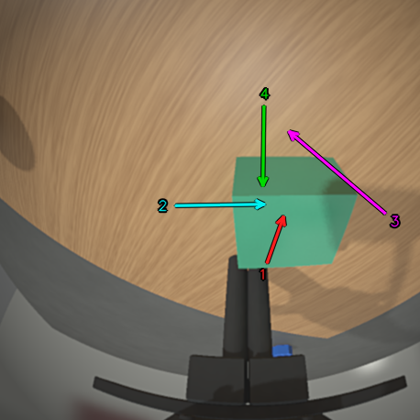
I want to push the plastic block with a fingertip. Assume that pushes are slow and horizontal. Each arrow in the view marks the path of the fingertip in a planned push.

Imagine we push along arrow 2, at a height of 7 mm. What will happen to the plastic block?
It slides along with almost no turn.
